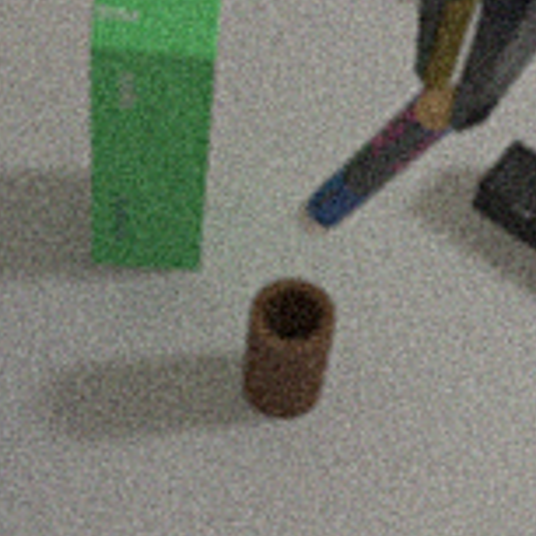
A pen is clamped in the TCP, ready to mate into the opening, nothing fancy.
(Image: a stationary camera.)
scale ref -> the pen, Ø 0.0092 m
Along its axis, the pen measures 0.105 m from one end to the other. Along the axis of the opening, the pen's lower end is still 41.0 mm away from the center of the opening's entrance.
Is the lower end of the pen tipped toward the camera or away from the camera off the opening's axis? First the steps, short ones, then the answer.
Lower end at (315, 218)
50 mm back along its center line: (378, 162)
If it were straight, that would be at (338, 80)
The difference has a component of 63.5 px toward the camera
At about 4.07 px/mm, that's 63.5 / 4.07 = 15.6 mm
Its back end leans asin(15.6 / 50) = 18° that way, so its lower end points away from the camera
Answer: away
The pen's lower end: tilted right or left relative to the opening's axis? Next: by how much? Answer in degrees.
12° left
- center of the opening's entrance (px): (293, 314)
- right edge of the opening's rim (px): (323, 319)
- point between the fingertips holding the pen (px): (447, 102)
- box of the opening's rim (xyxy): [262, 288, 323, 341]
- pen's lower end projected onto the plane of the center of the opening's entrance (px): (300, 311)
